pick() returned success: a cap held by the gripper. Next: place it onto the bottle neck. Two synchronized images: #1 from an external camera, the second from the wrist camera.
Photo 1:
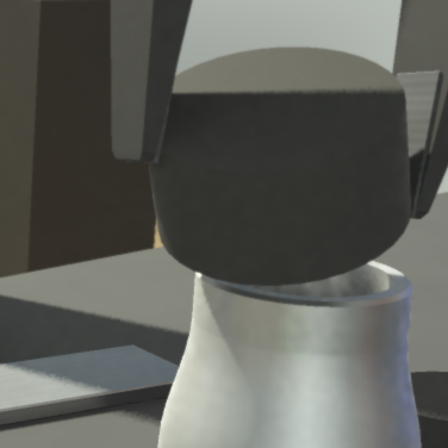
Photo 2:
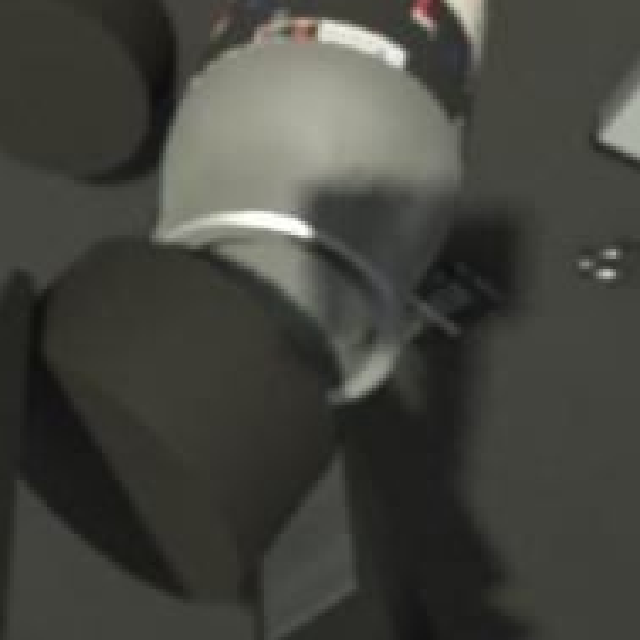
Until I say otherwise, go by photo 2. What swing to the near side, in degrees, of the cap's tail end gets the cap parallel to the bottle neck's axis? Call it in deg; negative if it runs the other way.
8
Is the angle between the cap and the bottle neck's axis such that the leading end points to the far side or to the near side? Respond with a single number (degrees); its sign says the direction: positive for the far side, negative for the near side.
-8
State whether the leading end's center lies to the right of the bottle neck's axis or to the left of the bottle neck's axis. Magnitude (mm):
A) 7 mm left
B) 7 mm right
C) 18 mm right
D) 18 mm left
A
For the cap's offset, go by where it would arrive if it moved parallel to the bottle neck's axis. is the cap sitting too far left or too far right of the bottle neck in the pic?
too far left
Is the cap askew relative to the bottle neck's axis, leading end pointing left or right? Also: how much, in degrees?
20 deg right
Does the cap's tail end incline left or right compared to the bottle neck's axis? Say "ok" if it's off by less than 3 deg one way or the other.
left
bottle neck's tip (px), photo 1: (305, 273)
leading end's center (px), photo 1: (284, 216)
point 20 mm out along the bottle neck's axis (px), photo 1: (314, 169)
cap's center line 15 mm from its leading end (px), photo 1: (277, 144)
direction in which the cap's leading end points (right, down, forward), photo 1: [0.07, 0.83, 0.55]
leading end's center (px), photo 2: (199, 366)
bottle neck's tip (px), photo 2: (264, 323)
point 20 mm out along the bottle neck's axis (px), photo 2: (232, 426)
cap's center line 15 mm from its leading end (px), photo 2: (134, 438)
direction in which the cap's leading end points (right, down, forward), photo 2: [0.60, -0.61, 0.52]
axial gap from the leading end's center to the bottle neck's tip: 12 mm
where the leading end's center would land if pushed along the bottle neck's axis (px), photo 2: (219, 309)
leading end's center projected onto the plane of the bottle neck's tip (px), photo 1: (279, 277)
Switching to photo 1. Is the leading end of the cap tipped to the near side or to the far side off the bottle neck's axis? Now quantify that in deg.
20 deg to the far side
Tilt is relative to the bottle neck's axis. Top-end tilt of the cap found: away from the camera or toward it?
The top end is tilted 20° toward the camera.
